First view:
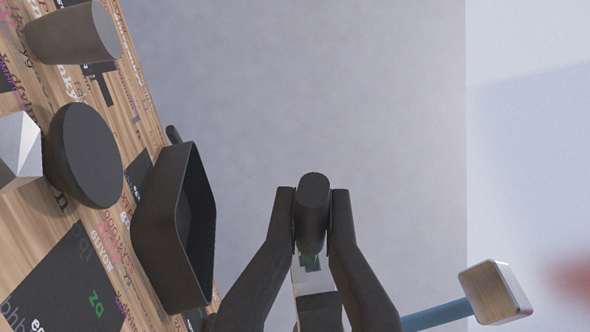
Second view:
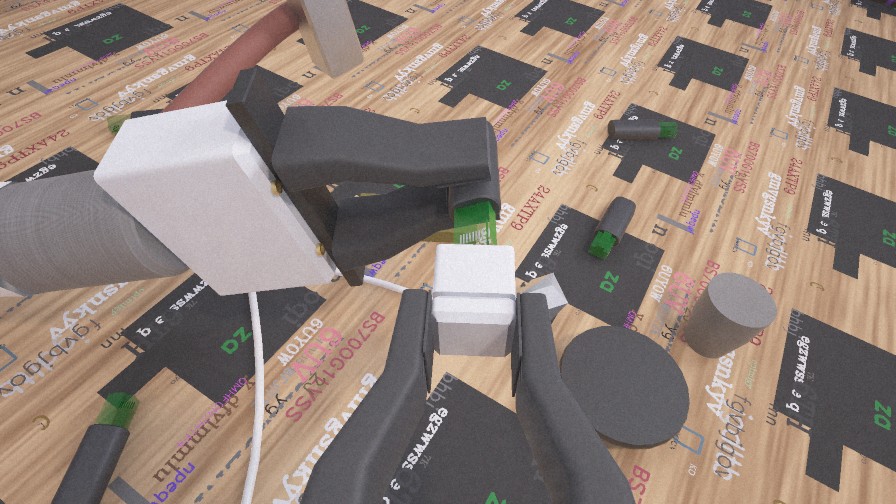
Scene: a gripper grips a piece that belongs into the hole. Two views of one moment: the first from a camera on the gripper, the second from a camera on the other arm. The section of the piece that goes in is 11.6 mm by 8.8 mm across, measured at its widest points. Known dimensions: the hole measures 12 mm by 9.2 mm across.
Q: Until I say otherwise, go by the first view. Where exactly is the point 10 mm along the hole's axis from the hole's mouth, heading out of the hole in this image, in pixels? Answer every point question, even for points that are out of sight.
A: (310, 250)
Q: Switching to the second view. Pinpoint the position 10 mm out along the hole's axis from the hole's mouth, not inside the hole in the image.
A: (475, 242)
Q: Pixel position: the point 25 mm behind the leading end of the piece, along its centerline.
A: (474, 188)
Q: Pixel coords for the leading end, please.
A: (475, 249)
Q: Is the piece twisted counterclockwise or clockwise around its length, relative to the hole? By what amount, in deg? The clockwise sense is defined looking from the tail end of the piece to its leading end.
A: Clockwise, 21 deg
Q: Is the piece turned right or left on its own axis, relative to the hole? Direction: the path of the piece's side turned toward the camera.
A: Left
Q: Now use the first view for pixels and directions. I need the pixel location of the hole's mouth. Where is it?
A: (311, 259)
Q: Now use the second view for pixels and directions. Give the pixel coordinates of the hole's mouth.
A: (474, 268)
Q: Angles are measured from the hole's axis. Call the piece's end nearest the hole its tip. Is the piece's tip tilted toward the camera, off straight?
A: No.
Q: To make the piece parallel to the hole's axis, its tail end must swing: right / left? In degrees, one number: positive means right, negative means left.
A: 2
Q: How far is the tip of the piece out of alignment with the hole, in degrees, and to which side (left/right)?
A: 2 degrees, right
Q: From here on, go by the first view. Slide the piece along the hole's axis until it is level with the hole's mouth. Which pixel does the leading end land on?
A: (311, 259)
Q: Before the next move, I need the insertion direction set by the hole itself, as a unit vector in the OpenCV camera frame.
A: [0.08, 0.65, 0.76]
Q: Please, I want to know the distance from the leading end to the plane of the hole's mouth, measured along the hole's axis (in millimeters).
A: 7.3 mm
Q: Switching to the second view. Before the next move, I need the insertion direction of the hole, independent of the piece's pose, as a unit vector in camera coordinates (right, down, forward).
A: [-0.06, 0.77, -0.63]
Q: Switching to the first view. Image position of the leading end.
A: (310, 252)
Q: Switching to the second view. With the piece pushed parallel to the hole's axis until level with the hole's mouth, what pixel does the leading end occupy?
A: (475, 268)
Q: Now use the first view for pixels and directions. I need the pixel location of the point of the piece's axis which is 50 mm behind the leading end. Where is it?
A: (312, 193)
